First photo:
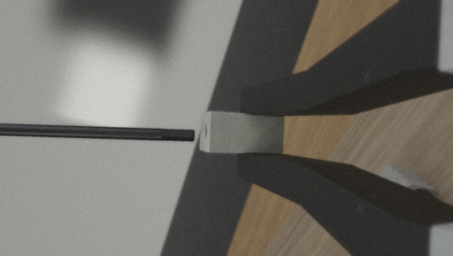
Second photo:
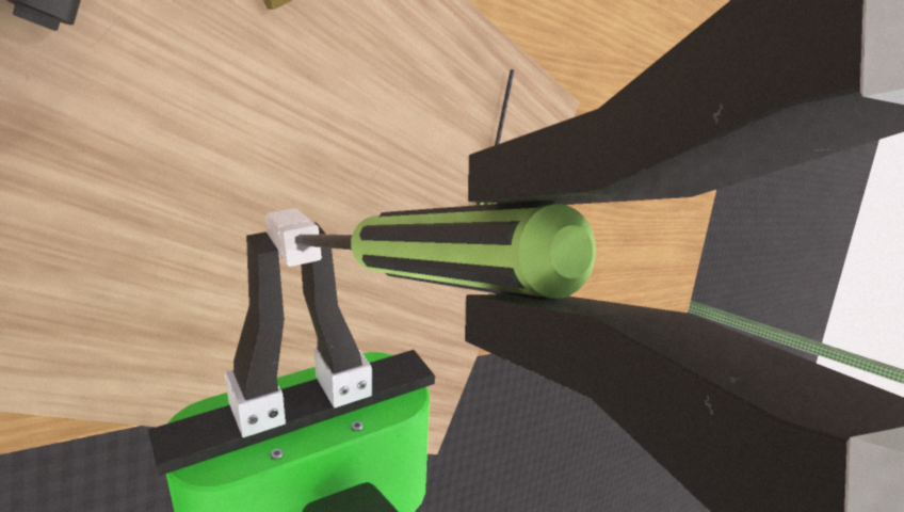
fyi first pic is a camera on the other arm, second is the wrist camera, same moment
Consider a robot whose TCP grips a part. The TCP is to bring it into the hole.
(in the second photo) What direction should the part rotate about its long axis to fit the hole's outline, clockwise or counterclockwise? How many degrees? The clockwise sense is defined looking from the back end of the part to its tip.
12° counterclockwise
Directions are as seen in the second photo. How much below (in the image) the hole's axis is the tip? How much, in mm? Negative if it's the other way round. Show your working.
Tip at x=299, y=240, hole at x=302, y=245
Gap along the axis ≈ 2.6 mm
Pushed straight in, it lands at x=297, y=237
Its miss has a component of 8.9 px up in the image
Scale that way ≈ 2.77 px/mm
Offset = 8.9 / 2.77 = 3.2 mm
So: -3.2
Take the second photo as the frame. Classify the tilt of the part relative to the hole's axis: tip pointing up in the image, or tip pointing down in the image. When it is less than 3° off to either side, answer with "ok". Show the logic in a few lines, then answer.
Tip at x=299, y=240
50 mm back along its center line: x=346, y=242
If it were straight, that would be at x=356, y=293
The difference has a component of 49.3 px up in the image
At about 3.41 px/mm, that's 49.3 / 3.41 = 14.5 mm
Its back end leans asin(14.5 / 50) = 17° that way, so its tip points down in the image
So: down
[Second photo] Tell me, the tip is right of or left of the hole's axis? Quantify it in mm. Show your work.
Tip at x=299, y=240, hole at x=302, y=245
Gap along the axis ≈ 2.6 mm
Pushed straight in, it lands at x=297, y=237
Its miss has a component of 4.7 px left
Scale that way ≈ 2.9 px/mm
Offset = 4.7 / 2.9 = 1.6 mm
So: 1.6 mm left
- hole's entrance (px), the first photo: x=205, y=131
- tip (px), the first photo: x=194, y=135
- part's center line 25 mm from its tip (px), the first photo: x=115, y=133
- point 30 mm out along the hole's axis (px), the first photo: x=101, y=126
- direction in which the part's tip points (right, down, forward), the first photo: [1.00, 0.03, 0.01]
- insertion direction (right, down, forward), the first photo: [0.95, 0.05, 0.30]
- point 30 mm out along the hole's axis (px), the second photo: x=333, y=275
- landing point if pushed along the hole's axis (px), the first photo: x=202, y=135
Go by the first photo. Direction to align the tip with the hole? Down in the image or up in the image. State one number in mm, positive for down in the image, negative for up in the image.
-1.5
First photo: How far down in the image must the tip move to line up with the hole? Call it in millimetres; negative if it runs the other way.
-1.5
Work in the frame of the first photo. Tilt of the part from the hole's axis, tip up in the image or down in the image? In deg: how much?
1° up
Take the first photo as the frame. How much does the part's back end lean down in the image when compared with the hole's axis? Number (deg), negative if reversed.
1
